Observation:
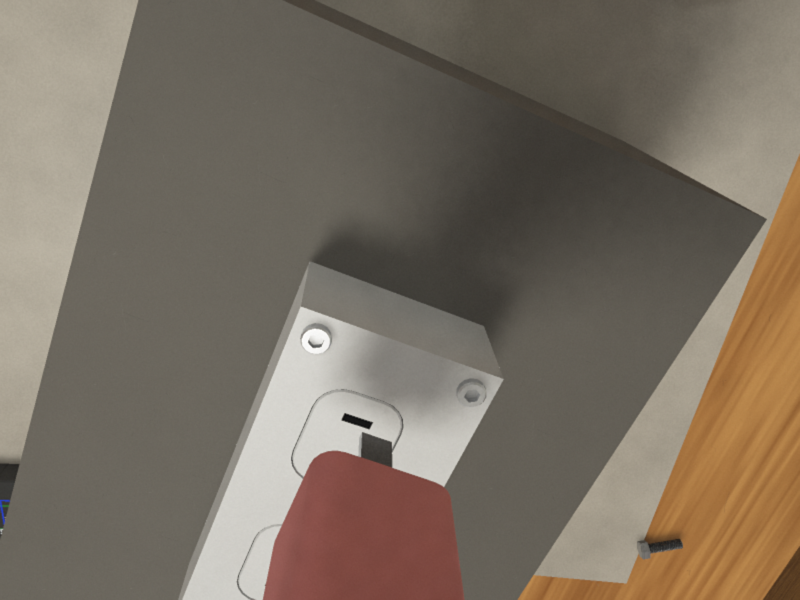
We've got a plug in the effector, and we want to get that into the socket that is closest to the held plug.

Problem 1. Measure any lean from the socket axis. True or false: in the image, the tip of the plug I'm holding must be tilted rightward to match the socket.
False

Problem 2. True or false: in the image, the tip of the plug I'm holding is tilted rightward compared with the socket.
True

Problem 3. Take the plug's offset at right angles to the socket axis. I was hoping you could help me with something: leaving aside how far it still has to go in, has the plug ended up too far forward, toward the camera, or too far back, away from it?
forward

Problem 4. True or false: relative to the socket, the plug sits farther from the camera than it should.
False

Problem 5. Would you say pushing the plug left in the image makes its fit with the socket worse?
No

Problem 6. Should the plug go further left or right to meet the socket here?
left

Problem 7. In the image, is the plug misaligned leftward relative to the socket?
No
